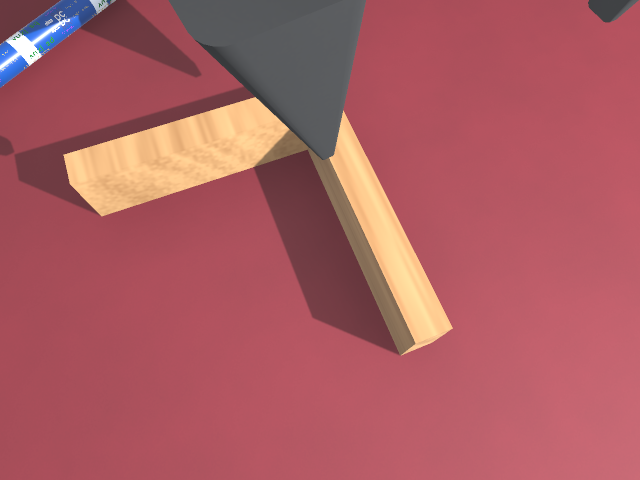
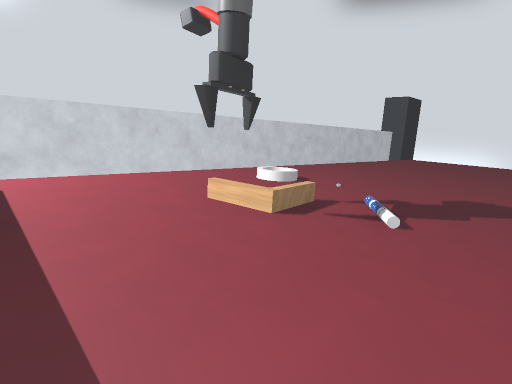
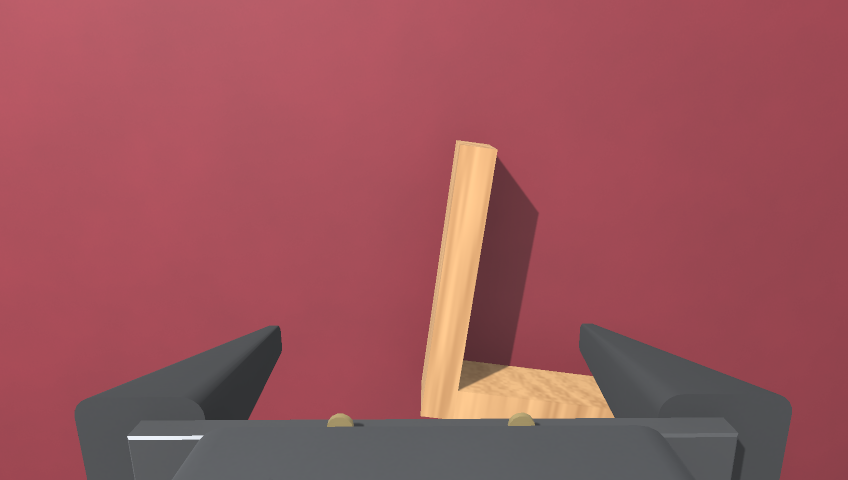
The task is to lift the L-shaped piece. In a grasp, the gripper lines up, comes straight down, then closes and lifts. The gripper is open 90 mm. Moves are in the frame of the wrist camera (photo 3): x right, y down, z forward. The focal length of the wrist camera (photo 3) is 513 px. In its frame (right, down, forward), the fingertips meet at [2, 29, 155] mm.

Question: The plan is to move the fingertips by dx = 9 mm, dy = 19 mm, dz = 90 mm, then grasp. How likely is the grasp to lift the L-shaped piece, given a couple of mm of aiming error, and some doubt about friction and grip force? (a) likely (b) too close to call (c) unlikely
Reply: b

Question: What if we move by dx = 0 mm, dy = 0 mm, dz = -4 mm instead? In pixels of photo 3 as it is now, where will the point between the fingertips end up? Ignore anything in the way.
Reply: [430, 339]

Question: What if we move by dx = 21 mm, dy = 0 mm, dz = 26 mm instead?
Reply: [488, 323]
